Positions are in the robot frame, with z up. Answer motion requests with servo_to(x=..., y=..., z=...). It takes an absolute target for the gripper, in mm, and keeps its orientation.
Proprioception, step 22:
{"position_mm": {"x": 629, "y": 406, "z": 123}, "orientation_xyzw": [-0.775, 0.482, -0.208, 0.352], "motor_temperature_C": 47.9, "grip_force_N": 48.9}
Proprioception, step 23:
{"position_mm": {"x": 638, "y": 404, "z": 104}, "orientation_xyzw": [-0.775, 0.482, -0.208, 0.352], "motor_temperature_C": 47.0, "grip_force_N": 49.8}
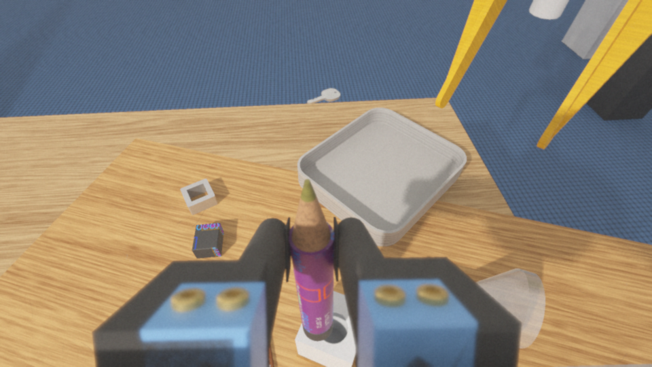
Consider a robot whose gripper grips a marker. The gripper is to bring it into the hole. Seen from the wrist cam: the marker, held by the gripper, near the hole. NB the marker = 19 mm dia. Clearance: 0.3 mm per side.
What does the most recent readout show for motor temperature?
47.0 C
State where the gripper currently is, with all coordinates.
{"x": 638, "y": 404, "z": 104}
